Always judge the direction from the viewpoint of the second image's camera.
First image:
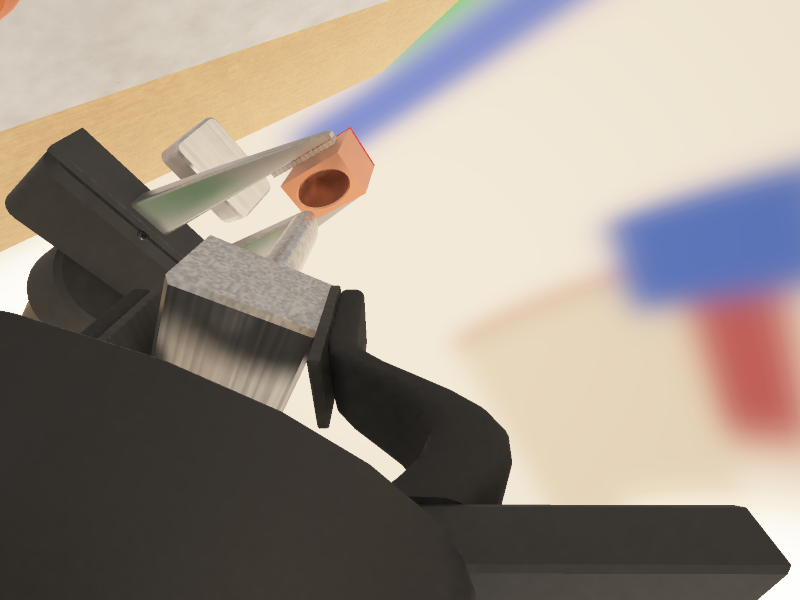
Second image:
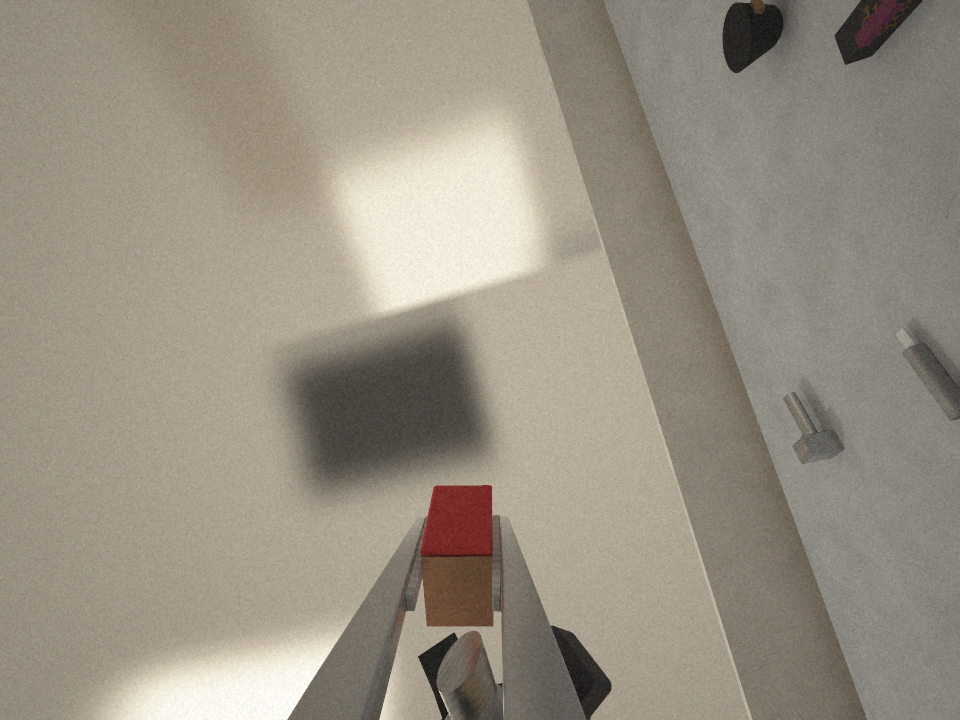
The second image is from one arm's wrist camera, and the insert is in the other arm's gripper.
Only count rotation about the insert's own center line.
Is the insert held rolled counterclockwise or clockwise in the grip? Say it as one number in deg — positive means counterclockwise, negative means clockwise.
+26

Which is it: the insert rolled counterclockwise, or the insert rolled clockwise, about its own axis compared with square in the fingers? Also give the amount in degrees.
26° counterclockwise
